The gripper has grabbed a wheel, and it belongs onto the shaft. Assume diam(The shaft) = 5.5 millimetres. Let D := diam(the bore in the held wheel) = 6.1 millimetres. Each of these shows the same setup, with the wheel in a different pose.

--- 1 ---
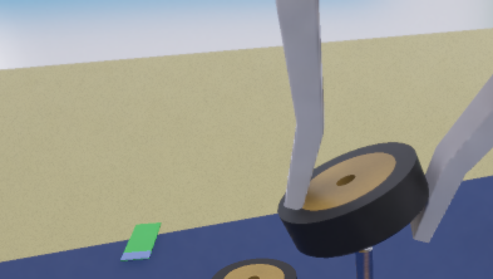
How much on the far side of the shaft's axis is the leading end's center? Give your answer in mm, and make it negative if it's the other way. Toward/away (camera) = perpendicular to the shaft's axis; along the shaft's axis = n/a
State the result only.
-3.9
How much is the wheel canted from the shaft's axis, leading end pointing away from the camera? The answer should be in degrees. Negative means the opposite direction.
1

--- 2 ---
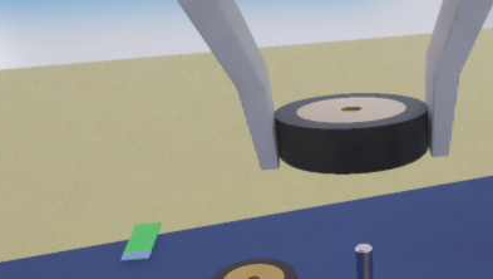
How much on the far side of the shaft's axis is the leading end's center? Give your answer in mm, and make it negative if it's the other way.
2.7
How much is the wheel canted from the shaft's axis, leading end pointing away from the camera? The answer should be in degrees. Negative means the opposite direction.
-3

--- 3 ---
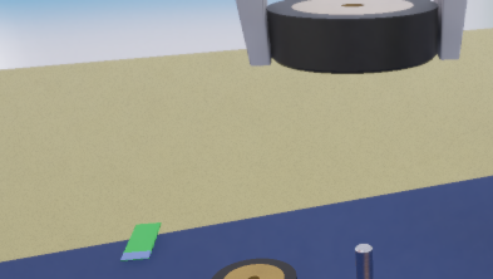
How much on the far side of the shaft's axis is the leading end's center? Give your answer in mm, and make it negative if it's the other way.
0.0
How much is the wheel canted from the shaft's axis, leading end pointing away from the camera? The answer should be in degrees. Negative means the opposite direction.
0

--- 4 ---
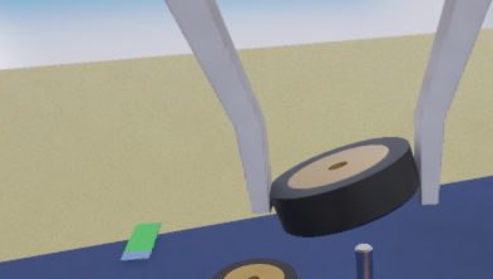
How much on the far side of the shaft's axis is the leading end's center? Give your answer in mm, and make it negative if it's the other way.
-1.7
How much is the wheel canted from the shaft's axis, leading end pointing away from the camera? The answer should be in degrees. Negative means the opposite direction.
-5

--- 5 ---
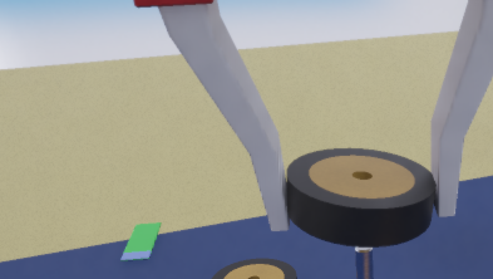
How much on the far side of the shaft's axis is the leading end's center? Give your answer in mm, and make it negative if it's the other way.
-1.9
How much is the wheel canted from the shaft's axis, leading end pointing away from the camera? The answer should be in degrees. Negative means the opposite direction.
2

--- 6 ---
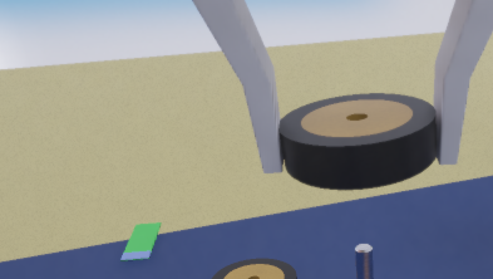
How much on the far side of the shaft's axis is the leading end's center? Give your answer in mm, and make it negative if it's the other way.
-2.3
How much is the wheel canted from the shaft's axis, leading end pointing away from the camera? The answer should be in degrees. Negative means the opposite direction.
2
